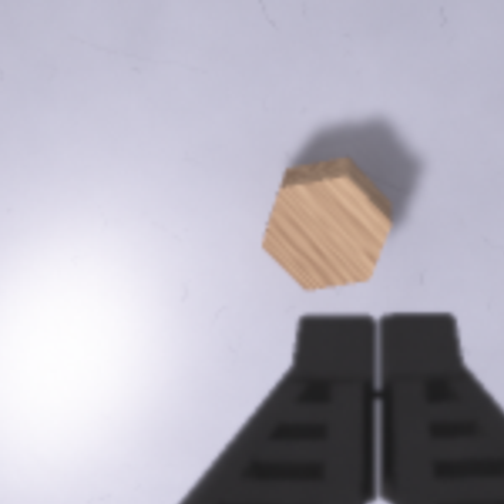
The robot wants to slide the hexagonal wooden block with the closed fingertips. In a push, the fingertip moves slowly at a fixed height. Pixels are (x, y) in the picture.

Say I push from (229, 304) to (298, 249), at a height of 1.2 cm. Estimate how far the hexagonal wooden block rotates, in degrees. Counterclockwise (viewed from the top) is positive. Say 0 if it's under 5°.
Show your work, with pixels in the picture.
In the picture, it goes mostly right.
The center of mass is at (327, 224).
The push's line passes through the center of mass.
Pushing right, through the center of mass, slides it with almost no turn.
Answer: 0
